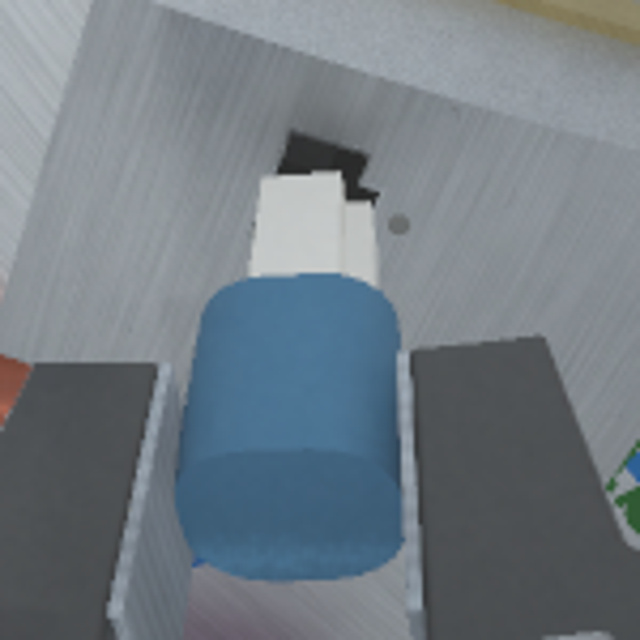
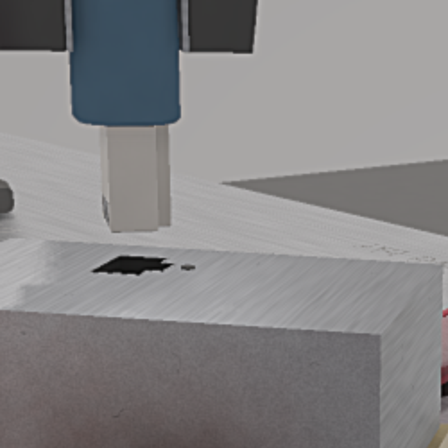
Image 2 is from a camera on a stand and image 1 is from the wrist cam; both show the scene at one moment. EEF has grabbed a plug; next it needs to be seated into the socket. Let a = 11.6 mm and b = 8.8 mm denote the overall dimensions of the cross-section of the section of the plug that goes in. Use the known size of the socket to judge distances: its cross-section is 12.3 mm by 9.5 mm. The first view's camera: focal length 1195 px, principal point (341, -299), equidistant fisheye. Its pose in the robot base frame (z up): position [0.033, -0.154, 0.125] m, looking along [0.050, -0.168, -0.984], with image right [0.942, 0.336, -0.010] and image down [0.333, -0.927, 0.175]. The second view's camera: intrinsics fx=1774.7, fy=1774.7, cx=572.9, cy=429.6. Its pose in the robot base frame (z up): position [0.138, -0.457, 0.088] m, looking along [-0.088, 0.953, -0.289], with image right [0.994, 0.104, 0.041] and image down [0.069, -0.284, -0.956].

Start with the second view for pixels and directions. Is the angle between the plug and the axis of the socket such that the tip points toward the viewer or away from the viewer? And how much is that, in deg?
0.5° away
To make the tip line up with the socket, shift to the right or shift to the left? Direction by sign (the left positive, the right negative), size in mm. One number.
0.3
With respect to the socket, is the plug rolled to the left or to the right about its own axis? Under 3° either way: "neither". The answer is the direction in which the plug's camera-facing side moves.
Right
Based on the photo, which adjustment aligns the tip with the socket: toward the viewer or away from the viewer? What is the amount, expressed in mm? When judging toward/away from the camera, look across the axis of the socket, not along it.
0.7 mm toward
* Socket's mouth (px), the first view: (308, 197)
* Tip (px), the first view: (309, 228)
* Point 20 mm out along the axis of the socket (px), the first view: (299, 339)
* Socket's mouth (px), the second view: (129, 265)
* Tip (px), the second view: (130, 224)
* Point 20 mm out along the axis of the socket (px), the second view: (125, 125)
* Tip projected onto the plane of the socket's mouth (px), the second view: (131, 264)
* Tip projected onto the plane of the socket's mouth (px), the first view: (311, 191)
